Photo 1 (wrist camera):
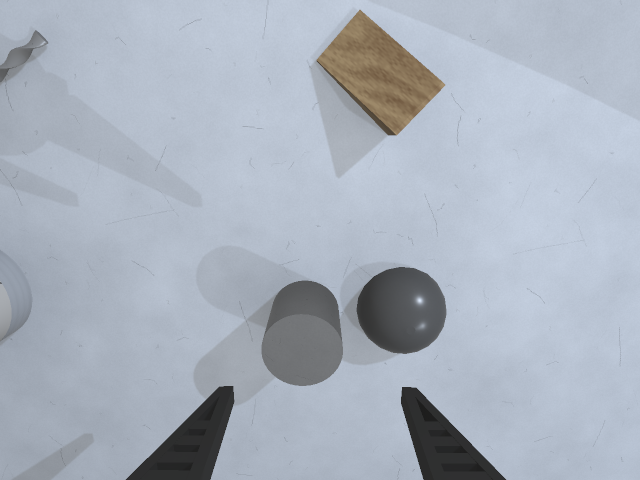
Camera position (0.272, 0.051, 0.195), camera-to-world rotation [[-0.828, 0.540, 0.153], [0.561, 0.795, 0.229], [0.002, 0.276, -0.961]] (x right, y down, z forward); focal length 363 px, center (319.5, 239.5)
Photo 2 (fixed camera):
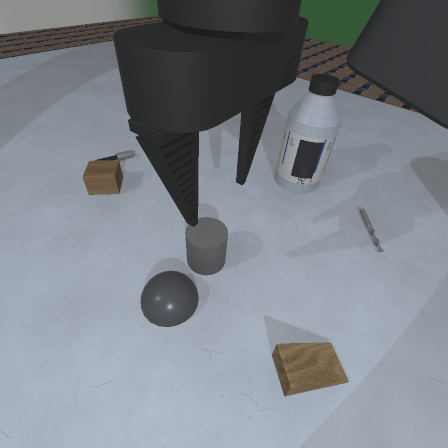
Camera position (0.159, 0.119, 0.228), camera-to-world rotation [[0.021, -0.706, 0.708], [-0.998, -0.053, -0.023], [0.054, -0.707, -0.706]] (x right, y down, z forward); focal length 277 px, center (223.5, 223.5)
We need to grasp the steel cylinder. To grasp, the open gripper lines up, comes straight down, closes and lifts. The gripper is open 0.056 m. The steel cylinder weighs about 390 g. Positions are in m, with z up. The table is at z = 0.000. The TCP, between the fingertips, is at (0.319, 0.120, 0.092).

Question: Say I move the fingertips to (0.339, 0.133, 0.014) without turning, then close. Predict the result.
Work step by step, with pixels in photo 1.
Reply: Open fingertips: (251, 331) and (351, 332)
Their height above the table: 0.014 m
Way in: clear.
The fingers overlap it by 0.027 m from their tips.
Width at the pads: 0.038 m
Once gripped, the pads press on it about 5° from head-on.
Weight: about 390 g
Center of mass: (303, 329), 0.006 m horizontally from the middle of where it's gripped
The pads can hold that.
Answer: It's held firmly, and lifts cleanly.
